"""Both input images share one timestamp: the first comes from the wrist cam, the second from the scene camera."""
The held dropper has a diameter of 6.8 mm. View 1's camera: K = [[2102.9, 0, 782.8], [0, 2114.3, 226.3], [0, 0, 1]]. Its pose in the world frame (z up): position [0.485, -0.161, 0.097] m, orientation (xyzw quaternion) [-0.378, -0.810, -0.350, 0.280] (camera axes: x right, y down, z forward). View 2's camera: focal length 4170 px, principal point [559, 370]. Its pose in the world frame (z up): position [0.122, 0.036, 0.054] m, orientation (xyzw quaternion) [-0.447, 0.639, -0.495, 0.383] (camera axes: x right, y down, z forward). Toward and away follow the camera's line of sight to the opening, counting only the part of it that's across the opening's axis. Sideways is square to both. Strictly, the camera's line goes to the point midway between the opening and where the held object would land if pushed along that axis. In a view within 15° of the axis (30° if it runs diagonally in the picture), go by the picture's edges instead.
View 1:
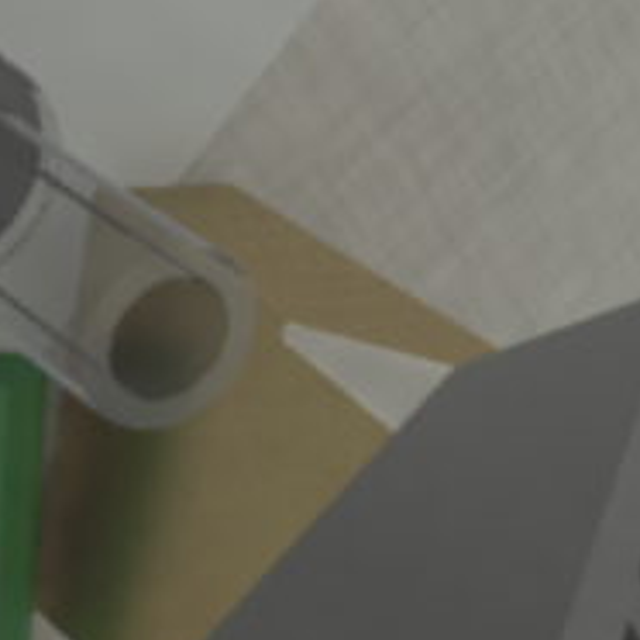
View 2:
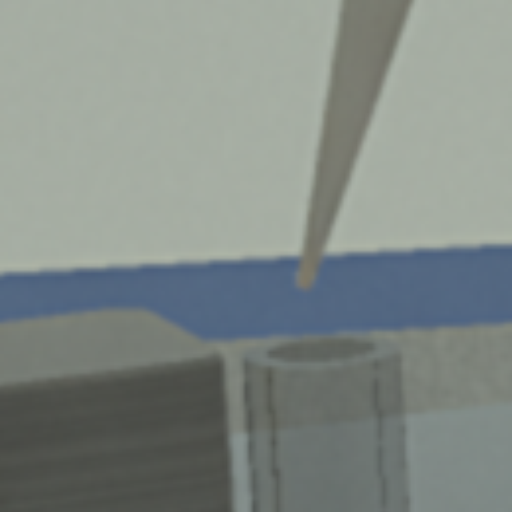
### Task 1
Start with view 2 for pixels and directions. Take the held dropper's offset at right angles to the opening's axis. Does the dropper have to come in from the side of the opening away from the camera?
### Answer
No

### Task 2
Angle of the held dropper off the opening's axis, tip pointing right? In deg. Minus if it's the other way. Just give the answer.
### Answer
-18

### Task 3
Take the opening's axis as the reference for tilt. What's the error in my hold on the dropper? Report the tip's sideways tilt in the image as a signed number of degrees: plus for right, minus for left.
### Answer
-18°

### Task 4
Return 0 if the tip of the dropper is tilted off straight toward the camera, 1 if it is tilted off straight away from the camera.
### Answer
0

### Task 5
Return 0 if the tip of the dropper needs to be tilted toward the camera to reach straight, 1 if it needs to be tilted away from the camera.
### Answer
1
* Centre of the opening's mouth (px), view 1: [170, 339]
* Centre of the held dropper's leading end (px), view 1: [289, 333]
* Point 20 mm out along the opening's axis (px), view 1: [328, 452]
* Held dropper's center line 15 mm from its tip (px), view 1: [377, 378]
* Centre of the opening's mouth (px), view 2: [321, 350]
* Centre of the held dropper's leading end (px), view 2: [303, 287]
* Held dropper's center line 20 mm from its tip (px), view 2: [357, 73]
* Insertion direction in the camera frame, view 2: [0.05, 0.98, 0.22]
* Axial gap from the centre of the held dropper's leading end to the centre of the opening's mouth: 7 mm
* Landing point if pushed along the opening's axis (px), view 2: [308, 364]
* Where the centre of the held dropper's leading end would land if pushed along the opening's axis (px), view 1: [235, 296]
